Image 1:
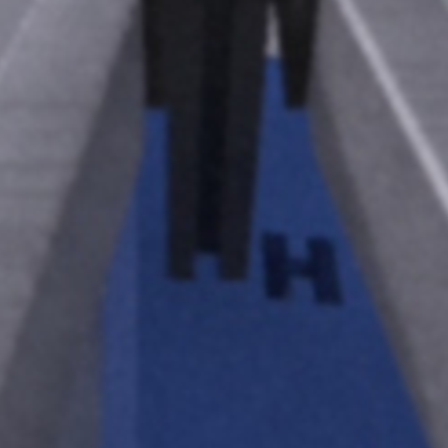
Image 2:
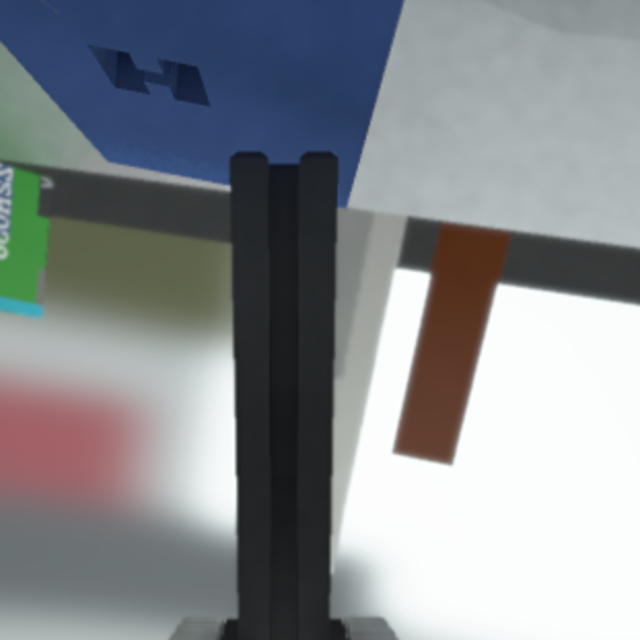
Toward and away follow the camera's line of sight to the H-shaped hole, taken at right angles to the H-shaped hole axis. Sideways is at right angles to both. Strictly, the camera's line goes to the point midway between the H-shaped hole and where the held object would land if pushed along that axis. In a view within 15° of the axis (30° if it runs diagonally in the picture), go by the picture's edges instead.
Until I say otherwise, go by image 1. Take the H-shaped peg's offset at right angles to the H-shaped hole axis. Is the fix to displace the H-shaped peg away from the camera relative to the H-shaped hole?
Yes

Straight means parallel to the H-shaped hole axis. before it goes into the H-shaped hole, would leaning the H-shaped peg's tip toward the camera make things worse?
no

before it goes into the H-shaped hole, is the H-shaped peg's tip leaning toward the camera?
no

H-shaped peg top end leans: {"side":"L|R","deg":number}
{"side":"L","deg":8.9}

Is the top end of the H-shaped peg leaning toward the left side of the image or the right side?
Left side

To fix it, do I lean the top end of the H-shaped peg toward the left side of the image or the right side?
Right side

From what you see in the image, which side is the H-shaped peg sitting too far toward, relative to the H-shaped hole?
The left
